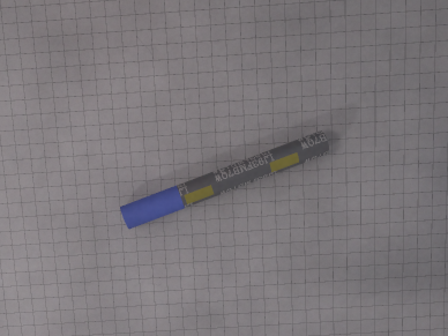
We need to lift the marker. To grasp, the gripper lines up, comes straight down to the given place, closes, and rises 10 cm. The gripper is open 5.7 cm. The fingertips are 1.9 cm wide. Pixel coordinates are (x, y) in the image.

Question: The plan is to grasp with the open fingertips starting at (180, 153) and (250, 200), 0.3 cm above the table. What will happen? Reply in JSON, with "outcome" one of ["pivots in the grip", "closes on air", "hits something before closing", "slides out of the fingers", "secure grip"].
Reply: {"outcome": "secure grip"}
